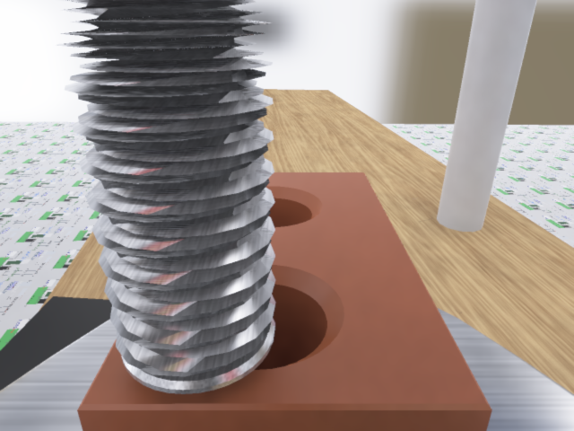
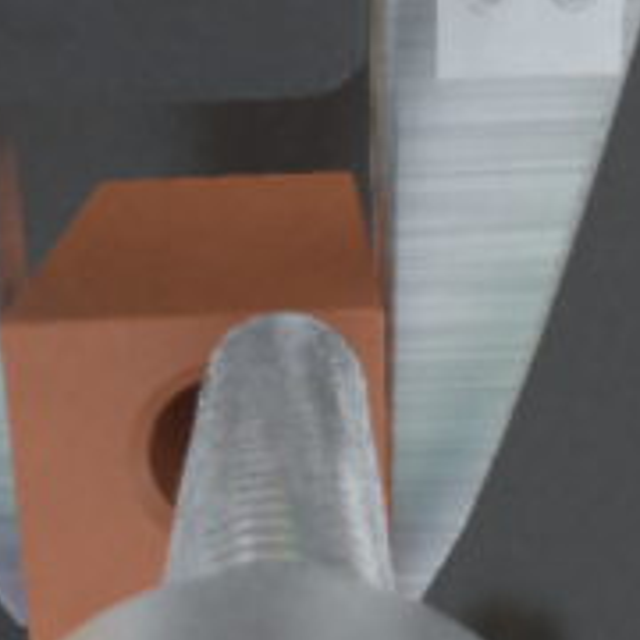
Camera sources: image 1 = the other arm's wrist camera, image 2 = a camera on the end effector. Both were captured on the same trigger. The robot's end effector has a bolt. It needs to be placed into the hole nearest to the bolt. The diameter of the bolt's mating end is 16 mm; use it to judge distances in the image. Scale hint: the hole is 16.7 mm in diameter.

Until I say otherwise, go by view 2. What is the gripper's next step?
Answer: Move the bolt 5 mm to the left and 8 mm further from the camera. Then push it straight in.

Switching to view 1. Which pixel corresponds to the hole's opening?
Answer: (259, 307)

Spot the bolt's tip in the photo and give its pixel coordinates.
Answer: (200, 339)

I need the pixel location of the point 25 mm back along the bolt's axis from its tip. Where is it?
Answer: (174, 91)

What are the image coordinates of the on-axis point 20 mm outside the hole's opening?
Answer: (255, 148)

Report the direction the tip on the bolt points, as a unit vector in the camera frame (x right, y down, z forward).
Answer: [0.00, 0.91, 0.41]

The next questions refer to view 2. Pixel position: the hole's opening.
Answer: (229, 460)

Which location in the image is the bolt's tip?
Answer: (282, 387)

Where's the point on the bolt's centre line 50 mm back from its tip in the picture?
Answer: (278, 575)

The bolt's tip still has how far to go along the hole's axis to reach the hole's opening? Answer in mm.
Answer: 2 mm

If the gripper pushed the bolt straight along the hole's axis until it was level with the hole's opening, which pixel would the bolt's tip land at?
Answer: (283, 383)

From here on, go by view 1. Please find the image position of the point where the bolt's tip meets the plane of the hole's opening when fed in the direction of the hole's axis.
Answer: (201, 352)

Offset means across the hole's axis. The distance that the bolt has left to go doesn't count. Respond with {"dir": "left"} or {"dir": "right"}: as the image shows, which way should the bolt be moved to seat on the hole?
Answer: {"dir": "right"}

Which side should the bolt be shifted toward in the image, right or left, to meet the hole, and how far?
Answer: Right, 7 mm
